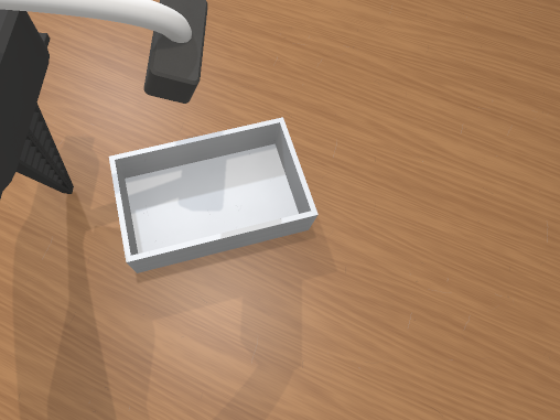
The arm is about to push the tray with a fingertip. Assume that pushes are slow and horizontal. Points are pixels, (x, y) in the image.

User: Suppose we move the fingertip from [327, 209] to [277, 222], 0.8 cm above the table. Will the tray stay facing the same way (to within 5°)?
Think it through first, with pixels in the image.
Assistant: In the image, it goes mostly left.
The center of mass is at [211, 196].
The push's line passes below the center of mass.
Pushing left, below the center of mass, turns it clockwise.
Answer: No
